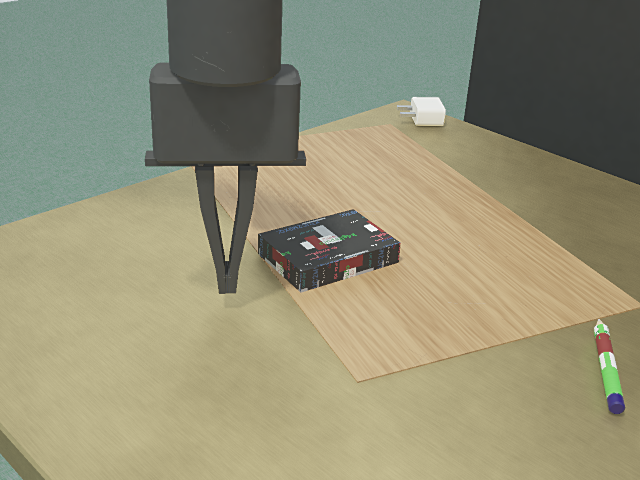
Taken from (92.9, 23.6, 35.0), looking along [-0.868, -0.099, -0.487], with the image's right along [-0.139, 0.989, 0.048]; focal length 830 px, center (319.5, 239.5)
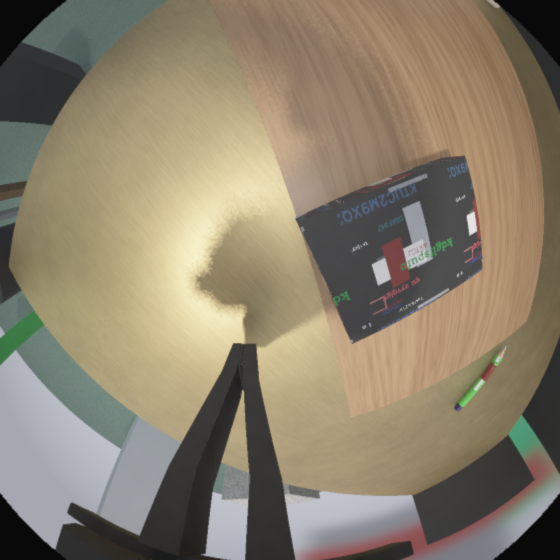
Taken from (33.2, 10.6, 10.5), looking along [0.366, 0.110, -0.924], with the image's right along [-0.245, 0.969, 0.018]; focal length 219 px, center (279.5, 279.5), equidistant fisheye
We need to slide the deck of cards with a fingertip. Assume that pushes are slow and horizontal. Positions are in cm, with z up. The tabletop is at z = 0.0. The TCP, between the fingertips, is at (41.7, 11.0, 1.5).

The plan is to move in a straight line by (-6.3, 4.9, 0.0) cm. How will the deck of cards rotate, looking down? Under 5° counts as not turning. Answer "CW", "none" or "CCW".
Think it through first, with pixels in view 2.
The push goes from (246, 357) to (373, 274).
In view 2, it goes mostly right.
The center of mass is at (408, 244). Projected to the push's height, it's at (413, 247).
The push's line passes through the center of mass.
Pushing right, through the center of mass, slides it with almost no turn.
Answer: none

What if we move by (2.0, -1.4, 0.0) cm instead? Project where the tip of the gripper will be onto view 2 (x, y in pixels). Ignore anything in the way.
(219, 375)

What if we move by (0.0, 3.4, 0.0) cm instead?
(304, 367)
